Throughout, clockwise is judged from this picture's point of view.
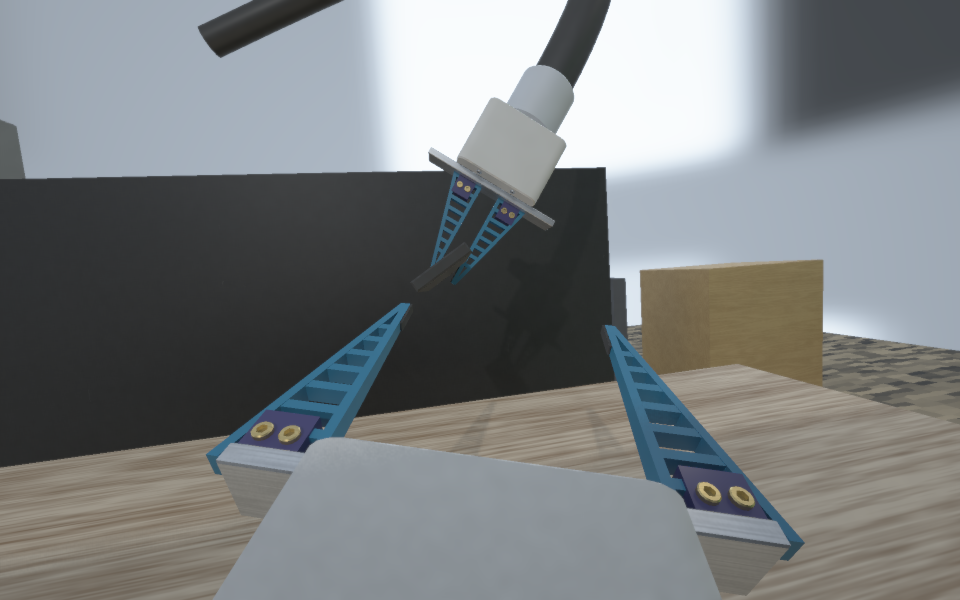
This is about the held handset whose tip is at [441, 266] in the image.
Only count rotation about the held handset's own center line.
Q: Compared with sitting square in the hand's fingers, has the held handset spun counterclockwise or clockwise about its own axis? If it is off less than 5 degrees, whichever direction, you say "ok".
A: clockwise
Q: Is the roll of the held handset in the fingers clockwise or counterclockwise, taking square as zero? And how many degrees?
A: 23.9 degrees clockwise
